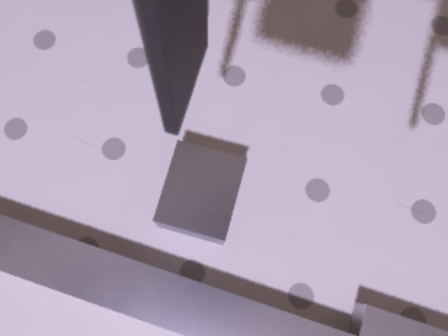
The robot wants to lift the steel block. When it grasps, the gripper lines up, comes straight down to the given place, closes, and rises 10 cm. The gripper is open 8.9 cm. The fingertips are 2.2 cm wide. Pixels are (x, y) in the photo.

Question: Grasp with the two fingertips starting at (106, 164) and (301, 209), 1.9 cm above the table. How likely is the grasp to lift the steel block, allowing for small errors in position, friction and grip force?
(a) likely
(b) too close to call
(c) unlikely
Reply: b
